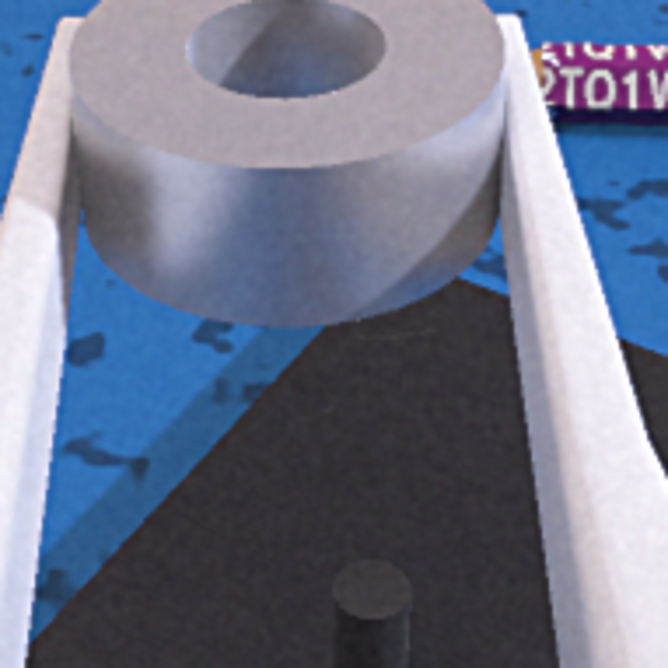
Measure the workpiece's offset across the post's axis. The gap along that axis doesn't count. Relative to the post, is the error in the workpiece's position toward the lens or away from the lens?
Away from the lens

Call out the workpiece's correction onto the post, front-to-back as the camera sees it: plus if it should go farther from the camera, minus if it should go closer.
-2.2 mm

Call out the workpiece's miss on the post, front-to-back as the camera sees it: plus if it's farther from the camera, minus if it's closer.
+2.2 mm

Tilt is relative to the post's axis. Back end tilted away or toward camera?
away

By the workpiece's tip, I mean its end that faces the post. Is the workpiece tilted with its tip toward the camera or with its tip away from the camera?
It's tilted 2° with its tip toward the camera.

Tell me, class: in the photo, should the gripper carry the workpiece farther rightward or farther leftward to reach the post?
It should carry it farther rightward.

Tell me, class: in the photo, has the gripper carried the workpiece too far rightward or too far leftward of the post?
It has carried it too far leftward.
